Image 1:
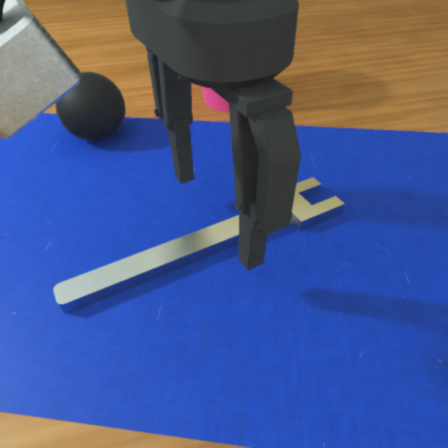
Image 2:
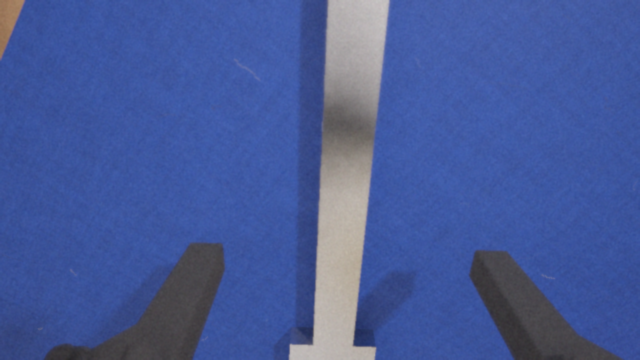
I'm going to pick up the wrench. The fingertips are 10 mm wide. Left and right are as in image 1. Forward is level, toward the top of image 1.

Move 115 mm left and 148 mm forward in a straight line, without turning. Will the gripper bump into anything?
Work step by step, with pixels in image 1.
Path of the gripper's tip: (214, 214) to (85, 102)
Height above the table: 23 mm to 23 mm
After 94 mm, a finger hits the ball at (110, 115).
Answer: Yes.
